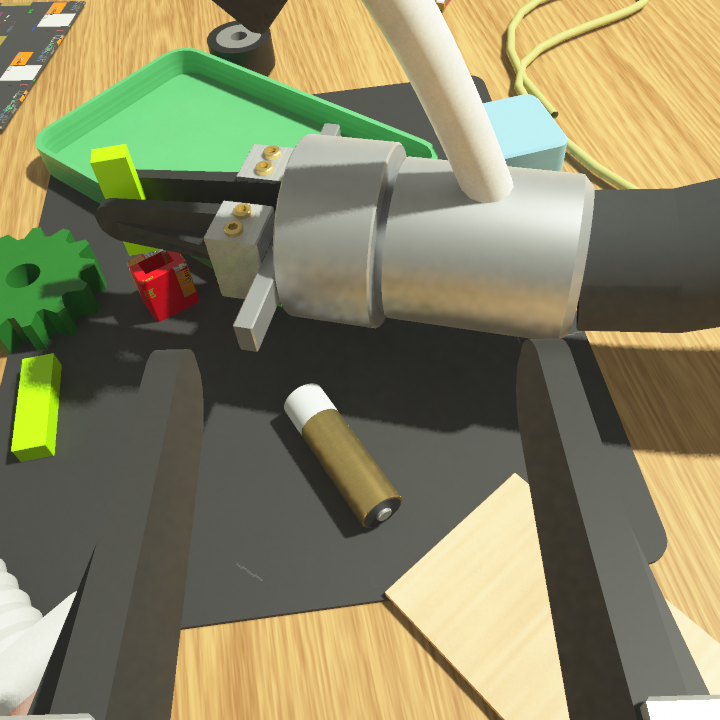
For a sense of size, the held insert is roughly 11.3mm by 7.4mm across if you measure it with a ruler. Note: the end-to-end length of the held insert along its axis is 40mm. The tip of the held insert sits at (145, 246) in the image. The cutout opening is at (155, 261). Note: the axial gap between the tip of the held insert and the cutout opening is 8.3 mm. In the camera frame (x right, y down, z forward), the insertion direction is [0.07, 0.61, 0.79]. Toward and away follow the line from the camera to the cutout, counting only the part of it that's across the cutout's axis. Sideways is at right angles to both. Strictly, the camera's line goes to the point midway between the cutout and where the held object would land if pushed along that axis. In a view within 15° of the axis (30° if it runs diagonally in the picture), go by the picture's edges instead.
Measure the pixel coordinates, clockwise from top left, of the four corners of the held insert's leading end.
(129, 242), (160, 237), (160, 250), (129, 256)

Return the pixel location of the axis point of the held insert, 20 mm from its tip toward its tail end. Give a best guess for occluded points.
(127, 202)

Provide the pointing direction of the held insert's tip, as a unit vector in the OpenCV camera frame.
[0.07, 0.63, 0.77]

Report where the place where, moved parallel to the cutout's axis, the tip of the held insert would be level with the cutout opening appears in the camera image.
(151, 263)

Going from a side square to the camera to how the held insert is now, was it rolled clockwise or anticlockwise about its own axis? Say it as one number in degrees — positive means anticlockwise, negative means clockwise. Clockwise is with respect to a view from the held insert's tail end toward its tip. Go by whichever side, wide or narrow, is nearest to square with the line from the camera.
-14

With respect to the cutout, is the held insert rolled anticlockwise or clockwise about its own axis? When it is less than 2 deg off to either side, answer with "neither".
Clockwise

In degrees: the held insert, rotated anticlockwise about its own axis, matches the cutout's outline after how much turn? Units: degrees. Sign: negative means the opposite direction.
24

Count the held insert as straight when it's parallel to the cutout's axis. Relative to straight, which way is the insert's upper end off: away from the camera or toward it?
Its upper end is off away from the camera.

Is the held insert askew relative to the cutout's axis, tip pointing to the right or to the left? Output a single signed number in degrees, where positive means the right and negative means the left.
-1

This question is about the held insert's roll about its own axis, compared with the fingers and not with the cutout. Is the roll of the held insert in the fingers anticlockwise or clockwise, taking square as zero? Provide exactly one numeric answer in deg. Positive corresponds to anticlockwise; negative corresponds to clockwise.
25
